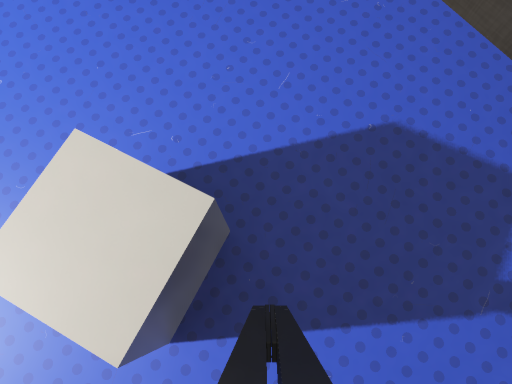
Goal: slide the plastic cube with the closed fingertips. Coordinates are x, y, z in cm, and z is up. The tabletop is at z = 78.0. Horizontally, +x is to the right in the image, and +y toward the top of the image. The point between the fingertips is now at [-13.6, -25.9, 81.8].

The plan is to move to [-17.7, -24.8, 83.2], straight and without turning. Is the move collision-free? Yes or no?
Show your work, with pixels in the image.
Path of the gripper's tip: [269, 312] to [153, 280]
Height above the table: 3.8 cm to 5.2 cm
After 3.1 cm, a finger hits the plastic cube at [172, 283].
Answer: No
